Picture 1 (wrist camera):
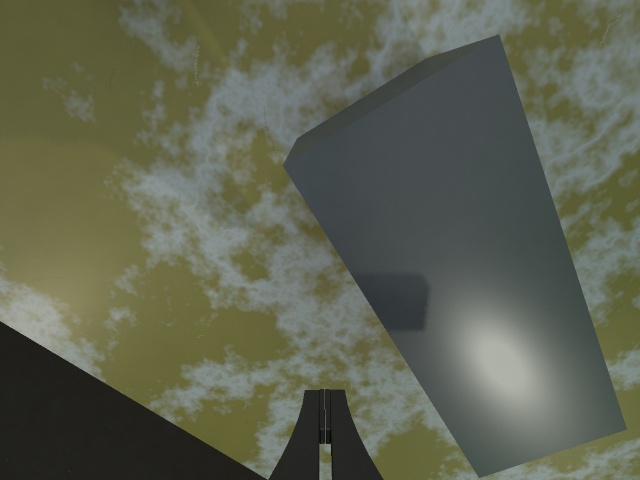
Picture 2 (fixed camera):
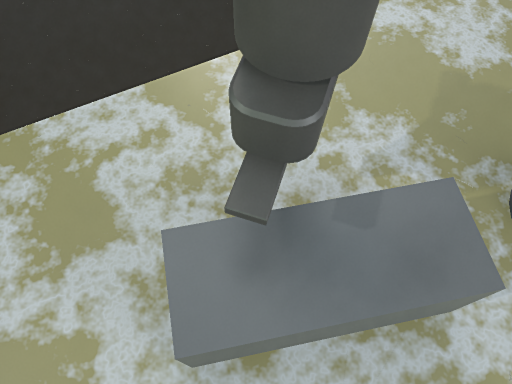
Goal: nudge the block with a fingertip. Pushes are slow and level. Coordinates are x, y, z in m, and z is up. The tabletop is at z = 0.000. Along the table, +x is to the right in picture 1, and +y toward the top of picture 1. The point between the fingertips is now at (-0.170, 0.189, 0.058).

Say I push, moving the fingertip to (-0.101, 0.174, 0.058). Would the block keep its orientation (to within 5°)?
No.

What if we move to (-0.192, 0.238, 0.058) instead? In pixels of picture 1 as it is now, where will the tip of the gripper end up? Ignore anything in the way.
(262, 292)

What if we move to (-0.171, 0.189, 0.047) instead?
(321, 375)
